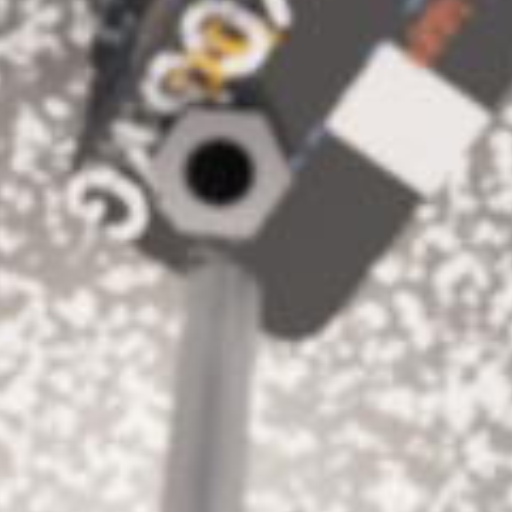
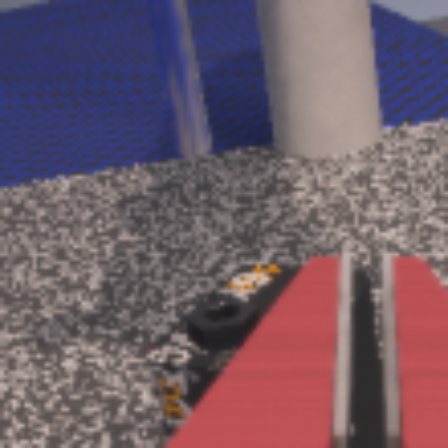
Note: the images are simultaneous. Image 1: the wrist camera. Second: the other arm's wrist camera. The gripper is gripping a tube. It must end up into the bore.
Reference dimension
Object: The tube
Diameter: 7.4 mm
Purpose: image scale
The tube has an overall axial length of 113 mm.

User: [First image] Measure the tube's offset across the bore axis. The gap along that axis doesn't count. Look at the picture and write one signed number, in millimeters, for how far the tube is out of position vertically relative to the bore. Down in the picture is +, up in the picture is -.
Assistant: +3.9 mm

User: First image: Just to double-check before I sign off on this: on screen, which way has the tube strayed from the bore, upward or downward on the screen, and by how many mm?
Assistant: Downward, 3.9 mm

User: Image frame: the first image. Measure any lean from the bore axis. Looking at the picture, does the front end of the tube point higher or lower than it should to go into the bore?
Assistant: higher

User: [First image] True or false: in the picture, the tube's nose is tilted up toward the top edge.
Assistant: True

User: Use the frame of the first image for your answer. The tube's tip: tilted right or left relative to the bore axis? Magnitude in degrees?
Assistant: Right, 3°
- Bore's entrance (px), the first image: (219, 172)
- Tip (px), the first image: (221, 295)
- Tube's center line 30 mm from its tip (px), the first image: (206, 464)
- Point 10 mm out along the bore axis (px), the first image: (220, 191)
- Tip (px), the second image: (194, 148)
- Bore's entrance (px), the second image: (221, 312)
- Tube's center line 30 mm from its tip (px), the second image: (169, 18)
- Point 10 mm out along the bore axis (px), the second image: (214, 271)
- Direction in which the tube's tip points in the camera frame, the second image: [0.09, 0.78, 0.62]
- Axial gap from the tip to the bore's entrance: 39.7 mm
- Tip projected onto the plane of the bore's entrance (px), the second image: (222, 319)
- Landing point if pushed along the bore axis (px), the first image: (219, 205)
